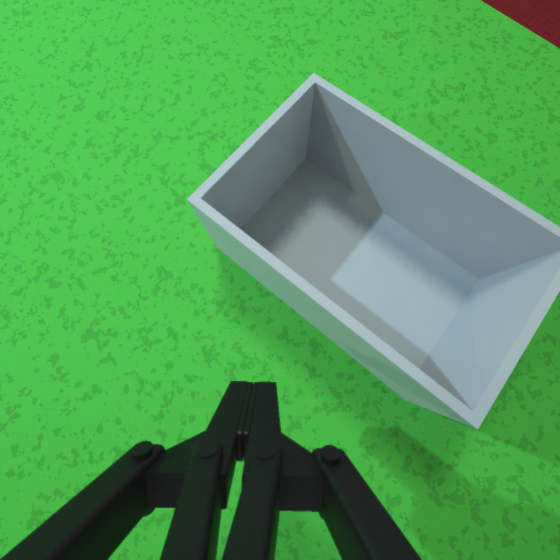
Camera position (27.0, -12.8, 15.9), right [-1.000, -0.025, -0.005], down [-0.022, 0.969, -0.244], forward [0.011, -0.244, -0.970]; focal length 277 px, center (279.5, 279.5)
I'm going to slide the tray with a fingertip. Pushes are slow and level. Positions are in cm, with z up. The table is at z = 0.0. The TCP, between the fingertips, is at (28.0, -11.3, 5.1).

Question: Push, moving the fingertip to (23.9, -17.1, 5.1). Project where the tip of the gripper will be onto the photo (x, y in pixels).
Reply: (357, 244)

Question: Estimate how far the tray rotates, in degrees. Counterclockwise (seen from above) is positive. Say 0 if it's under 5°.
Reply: 0
